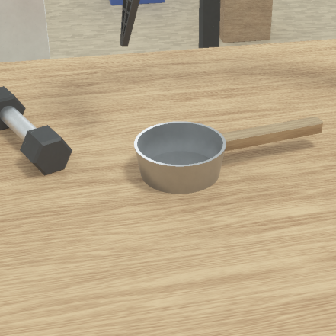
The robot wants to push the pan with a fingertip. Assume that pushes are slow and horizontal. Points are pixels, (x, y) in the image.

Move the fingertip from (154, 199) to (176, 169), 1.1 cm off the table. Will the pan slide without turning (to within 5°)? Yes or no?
No
